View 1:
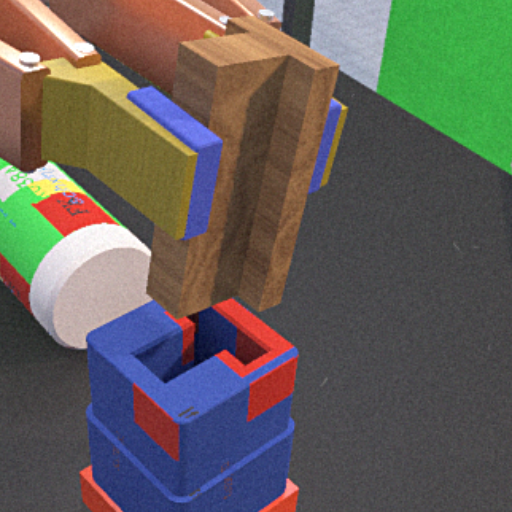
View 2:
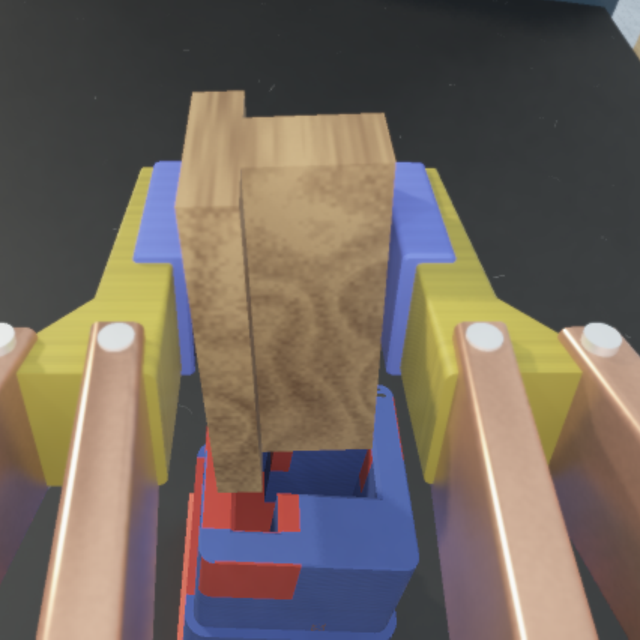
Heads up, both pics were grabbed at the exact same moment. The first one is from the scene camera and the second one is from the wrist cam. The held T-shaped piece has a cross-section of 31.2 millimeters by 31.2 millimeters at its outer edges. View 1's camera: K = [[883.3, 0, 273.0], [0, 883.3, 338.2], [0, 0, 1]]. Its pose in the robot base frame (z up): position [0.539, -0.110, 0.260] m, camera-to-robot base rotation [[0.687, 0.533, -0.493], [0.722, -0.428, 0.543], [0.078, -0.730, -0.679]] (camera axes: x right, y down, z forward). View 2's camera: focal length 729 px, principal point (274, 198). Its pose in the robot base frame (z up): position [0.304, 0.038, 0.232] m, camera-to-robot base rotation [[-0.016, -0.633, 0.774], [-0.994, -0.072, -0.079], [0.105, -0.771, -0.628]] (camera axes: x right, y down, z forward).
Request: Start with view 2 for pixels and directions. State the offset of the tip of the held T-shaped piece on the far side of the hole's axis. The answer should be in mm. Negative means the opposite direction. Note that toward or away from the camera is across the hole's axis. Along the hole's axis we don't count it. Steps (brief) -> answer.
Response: View 2: lower end at (294, 422), hole at (306, 462)
View 1: lower end at (204, 290), hole at (192, 343)
Let g be the gap along the axis, d the offset away from view 2's camera, and s the offset to the right in view 2
s ≈ -4.4 mm
In view 2 it looks 7.2 mm out along the axis: 0.53 g + 0.85 d + 0.02 s = 7.2
In view 1 it looks 15.3 mm out along the axis: 0.73 g - 0.61 d - 0.31 s = 15.3
Solving: g = 17.3 mm, d = -2.2 mm
So: -2.2
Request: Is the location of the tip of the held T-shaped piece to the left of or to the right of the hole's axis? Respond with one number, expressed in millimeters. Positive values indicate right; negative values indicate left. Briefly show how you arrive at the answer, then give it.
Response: Lower end at (294, 422), hole at (306, 462)
Gap along the axis ≈ 17.3 mm
Pushed straight in, it lands at (285, 466)
Its miss has a component of 19.7 px left
Scale that way ≈ 4.42 px/mm
Offset = 19.7 / 4.42 = 4.5 mm
So: -4.5
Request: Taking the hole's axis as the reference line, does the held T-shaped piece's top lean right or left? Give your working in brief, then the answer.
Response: Lower end at (294, 422)
50 mm back along its center line: (289, 245)
If it were straight, that would be at (331, 251)
The difference has a component of 41.7 px left
At about 5.91 px/mm, that's 41.7 / 5.91 = 7.1 mm
Its top leans asin(7.1 / 50) = 8° that way, so its lower end points right
So: left
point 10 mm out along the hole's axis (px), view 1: (193, 318)
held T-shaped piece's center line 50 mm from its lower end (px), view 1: (233, 129)
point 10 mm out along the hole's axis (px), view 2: (312, 438)
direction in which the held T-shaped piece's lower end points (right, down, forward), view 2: [0.03, 0.79, 0.61]
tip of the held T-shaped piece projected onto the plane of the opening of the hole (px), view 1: (202, 334)
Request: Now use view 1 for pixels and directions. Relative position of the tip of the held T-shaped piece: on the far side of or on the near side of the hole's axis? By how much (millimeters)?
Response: far side, 4.0 mm
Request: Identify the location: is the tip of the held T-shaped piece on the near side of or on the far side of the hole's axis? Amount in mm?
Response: far side, 4.0 mm
